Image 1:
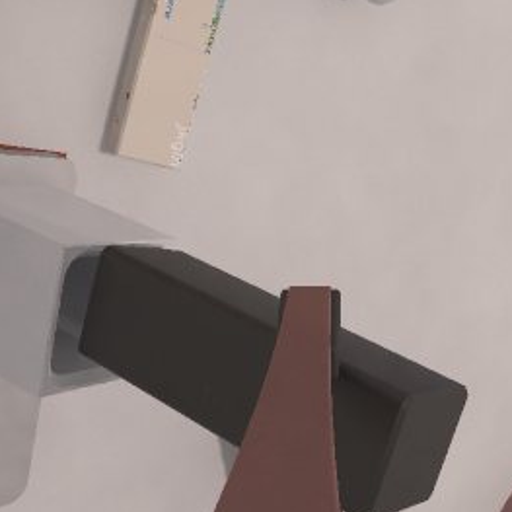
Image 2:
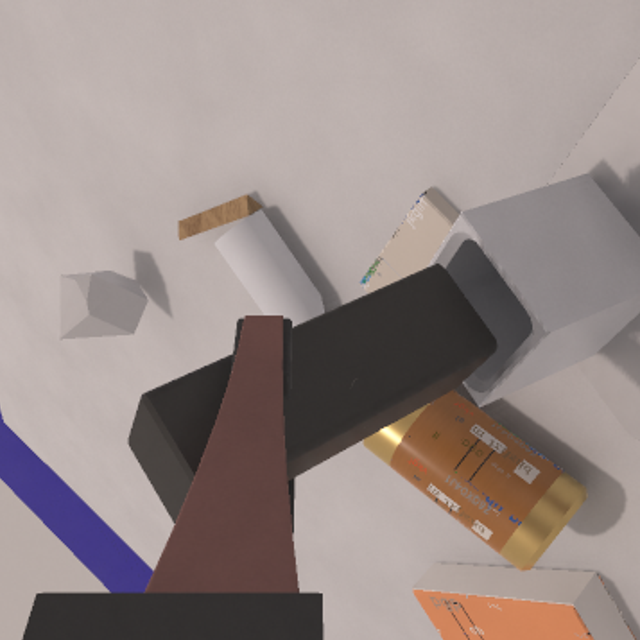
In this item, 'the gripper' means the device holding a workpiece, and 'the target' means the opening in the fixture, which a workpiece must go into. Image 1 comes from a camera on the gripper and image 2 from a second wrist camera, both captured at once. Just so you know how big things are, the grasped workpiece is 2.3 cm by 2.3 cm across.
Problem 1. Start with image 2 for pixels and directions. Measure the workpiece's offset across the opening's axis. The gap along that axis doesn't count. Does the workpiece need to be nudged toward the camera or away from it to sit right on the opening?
Toward it
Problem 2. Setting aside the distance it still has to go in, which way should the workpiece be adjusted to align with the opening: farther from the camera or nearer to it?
Nearer
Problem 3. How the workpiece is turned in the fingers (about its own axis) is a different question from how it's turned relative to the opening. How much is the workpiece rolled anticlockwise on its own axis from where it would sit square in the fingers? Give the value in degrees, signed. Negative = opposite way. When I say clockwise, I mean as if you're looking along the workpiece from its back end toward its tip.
-30
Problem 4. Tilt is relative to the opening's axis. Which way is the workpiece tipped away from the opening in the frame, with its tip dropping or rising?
rising
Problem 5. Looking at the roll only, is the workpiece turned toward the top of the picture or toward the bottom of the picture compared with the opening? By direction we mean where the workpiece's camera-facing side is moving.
Down
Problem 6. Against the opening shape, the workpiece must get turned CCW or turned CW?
CCW
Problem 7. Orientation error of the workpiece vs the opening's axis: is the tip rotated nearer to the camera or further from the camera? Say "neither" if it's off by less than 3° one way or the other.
neither
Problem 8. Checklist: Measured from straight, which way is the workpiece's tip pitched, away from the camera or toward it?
The tip is pitched 2° away from the camera.
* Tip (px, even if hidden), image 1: [130, 299]
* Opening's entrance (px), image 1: [112, 315]
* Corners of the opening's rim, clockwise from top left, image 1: [74, 261], [165, 254], [143, 362], [54, 381]
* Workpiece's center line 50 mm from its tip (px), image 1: [317, 399]
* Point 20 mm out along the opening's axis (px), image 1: [184, 351]
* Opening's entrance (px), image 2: [469, 314]
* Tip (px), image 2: [447, 327]
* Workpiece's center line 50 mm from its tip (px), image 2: [263, 419]
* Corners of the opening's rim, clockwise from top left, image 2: [462, 234], [531, 329], [476, 389], [417, 302]
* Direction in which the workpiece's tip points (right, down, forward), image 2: [0.79, -0.39, 0.47]
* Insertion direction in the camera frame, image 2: [0.83, -0.33, 0.45]
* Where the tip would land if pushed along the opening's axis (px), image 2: [458, 323]
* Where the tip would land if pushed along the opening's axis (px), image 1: [119, 294]
